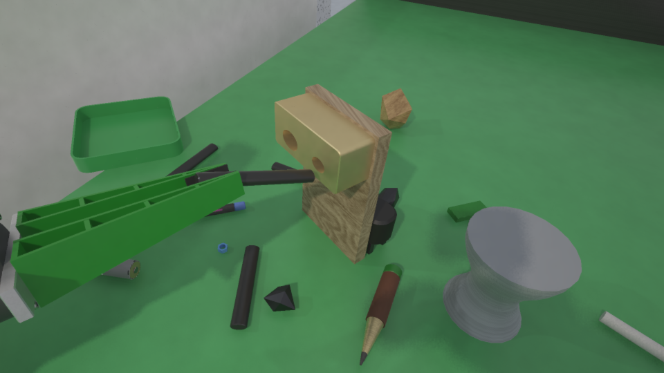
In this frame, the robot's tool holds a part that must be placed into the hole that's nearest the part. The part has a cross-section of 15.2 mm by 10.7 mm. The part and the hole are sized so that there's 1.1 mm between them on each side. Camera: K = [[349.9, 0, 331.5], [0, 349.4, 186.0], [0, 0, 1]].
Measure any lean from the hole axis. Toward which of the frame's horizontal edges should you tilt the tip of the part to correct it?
Toward the top edge

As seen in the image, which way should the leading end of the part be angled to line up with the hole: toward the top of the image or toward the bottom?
top

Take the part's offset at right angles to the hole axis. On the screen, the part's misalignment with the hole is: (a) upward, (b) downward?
(b) downward

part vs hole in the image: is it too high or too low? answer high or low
low

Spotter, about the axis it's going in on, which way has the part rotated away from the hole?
Counterclockwise
